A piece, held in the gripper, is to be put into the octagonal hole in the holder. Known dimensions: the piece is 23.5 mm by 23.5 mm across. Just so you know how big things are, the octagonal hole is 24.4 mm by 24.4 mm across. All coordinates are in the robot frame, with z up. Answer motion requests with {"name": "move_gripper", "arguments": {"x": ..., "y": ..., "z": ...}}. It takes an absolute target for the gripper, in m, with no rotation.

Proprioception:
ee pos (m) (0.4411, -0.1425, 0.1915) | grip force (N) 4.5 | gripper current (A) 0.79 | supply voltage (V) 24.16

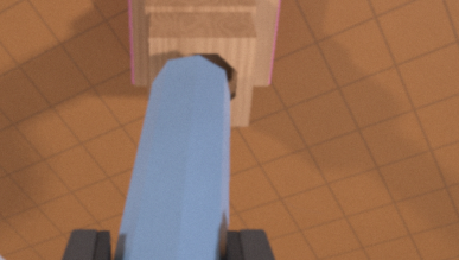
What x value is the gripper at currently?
0.4411
